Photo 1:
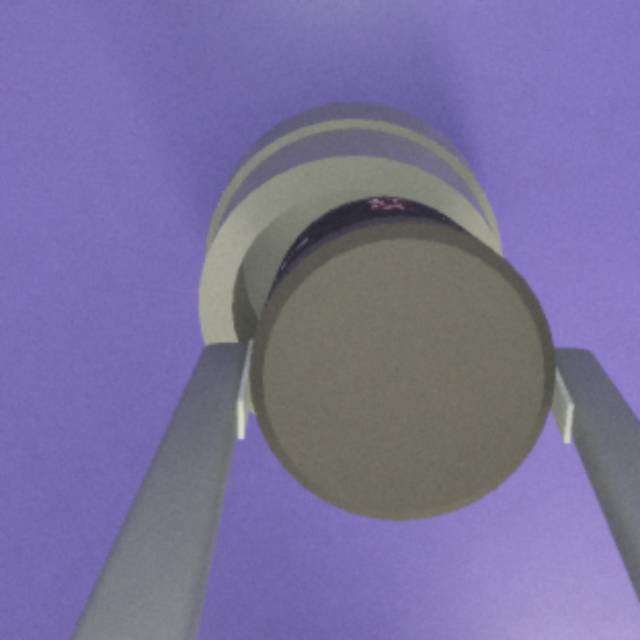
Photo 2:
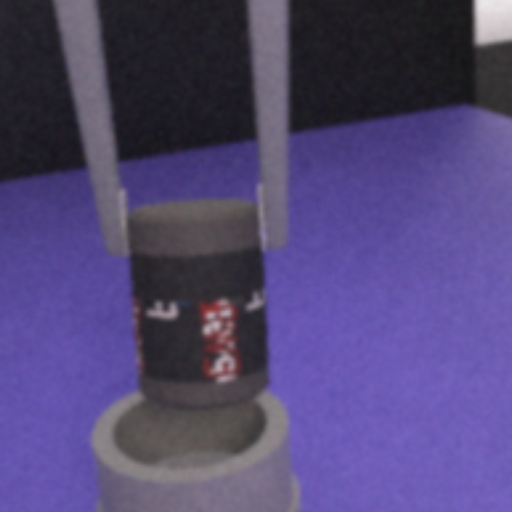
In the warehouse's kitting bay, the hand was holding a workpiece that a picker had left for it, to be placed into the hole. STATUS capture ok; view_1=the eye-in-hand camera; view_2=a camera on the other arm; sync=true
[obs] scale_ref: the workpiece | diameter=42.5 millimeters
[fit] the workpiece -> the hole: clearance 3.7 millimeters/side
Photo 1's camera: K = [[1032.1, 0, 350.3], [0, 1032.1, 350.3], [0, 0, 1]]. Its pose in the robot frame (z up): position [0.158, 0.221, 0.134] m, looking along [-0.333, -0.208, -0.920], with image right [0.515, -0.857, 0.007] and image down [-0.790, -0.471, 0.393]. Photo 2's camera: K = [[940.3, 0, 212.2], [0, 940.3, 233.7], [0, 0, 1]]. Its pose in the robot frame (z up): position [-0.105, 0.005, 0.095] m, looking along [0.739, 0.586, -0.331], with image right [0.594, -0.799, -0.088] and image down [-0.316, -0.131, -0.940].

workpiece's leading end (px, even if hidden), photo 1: (382, 306)
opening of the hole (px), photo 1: (354, 310)
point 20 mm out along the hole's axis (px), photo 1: (356, 349)
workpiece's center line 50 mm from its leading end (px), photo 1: (399, 364)
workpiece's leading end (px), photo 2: (204, 389)
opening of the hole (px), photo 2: (189, 424)
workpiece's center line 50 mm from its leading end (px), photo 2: (195, 236)
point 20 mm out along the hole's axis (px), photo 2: (183, 369)
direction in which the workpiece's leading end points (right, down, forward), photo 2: [0.06, 0.99, 0.15]
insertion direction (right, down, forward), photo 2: [0.09, 0.94, 0.33]
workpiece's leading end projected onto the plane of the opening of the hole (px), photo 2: (207, 416)
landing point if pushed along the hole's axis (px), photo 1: (380, 289)
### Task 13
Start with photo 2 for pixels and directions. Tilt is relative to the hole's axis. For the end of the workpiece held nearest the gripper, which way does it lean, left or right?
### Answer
right
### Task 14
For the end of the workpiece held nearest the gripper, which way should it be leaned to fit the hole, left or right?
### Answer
left
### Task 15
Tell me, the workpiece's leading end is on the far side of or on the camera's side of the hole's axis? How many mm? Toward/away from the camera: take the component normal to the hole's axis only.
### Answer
far side, 3.7 mm
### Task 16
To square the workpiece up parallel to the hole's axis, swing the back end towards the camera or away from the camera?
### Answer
towards
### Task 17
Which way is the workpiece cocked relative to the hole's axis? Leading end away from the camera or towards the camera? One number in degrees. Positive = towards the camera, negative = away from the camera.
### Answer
+11
